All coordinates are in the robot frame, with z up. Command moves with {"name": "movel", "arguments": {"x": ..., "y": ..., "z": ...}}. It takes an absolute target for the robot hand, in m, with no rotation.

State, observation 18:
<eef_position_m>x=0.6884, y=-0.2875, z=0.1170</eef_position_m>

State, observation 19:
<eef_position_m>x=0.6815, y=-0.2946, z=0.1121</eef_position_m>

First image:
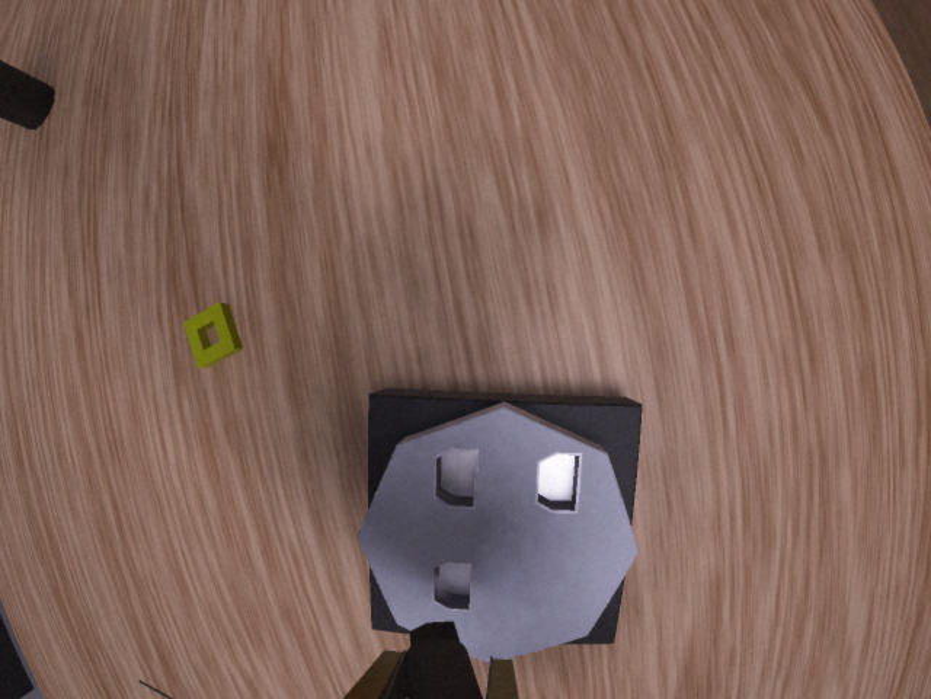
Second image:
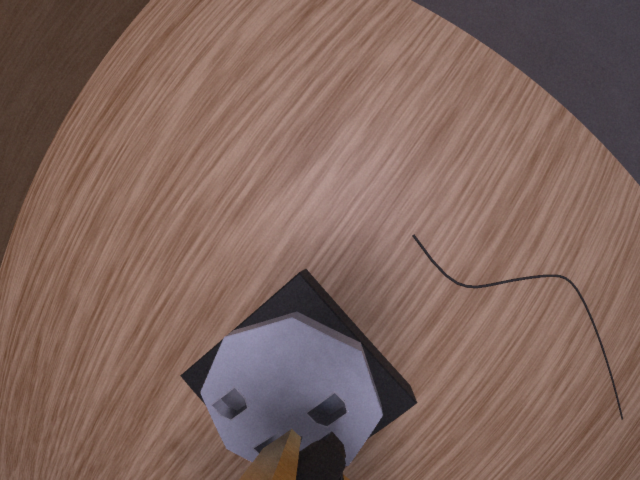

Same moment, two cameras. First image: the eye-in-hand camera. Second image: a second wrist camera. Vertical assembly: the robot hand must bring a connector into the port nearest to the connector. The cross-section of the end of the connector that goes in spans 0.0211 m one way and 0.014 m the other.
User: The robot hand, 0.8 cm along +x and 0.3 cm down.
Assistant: {"name": "movel", "arguments": {"x": 0.6895, "y": -0.2946, "z": 0.1091}}

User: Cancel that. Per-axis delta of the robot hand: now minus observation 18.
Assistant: x=-0.0069, y=-0.0071, z=-0.0049
